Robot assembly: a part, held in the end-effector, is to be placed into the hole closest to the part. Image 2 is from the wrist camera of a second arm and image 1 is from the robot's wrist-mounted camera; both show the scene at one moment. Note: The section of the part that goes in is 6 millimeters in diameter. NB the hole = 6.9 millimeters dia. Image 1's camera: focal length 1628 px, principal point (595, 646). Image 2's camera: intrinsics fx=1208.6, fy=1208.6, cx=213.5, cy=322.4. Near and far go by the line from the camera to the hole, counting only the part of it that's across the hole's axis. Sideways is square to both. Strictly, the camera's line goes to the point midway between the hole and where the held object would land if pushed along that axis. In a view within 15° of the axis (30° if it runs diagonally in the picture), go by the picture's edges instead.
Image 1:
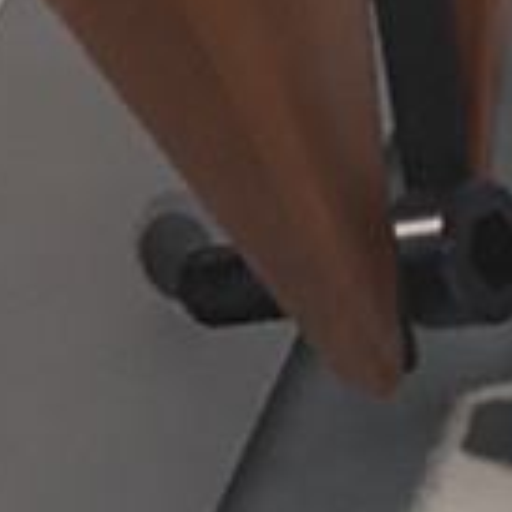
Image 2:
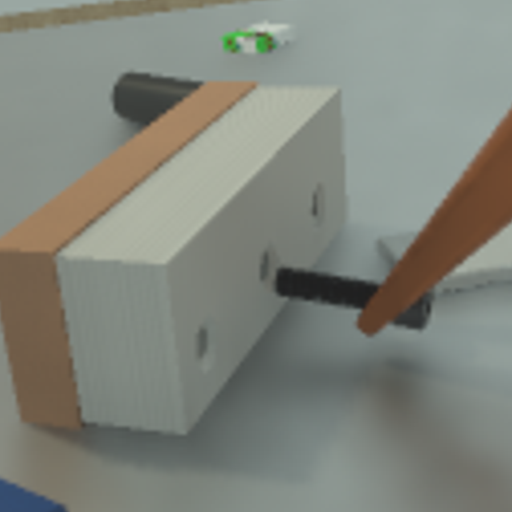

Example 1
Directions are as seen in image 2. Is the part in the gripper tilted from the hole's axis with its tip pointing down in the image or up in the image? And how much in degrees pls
5° up
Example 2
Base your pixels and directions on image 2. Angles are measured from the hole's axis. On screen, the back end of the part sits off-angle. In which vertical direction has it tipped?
Down
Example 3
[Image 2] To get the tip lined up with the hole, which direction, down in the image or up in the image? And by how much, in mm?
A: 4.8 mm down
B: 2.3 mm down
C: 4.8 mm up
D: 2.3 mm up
D
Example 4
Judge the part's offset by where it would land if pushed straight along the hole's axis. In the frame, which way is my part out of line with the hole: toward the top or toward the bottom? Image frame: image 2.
bottom
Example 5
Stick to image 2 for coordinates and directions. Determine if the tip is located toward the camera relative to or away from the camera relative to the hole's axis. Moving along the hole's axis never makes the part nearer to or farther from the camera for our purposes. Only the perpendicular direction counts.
toward
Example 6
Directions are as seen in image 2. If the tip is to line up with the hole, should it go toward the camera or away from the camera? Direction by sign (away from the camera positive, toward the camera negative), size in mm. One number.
2.1
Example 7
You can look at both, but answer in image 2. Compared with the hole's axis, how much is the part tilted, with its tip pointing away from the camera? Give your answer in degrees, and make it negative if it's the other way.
-3
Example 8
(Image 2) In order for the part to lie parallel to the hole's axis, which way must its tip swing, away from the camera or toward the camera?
away
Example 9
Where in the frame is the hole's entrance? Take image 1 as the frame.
(189, 254)
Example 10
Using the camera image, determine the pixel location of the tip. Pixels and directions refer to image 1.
(207, 288)
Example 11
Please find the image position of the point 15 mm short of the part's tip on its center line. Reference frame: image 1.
(345, 270)
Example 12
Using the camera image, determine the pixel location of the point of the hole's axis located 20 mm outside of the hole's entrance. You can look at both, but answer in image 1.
(352, 207)
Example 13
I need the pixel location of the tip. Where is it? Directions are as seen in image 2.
(278, 280)
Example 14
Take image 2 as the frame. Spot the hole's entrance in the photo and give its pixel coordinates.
(269, 267)
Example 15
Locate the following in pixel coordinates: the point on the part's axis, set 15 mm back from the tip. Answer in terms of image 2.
(354, 293)
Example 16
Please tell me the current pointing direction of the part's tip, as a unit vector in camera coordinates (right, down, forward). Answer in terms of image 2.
[-0.93, -0.18, 0.32]
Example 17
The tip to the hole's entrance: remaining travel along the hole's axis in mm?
2.9 mm
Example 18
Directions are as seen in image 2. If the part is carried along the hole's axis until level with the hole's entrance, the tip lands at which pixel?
(264, 279)
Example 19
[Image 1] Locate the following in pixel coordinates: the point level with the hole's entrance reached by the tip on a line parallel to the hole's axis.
(186, 294)
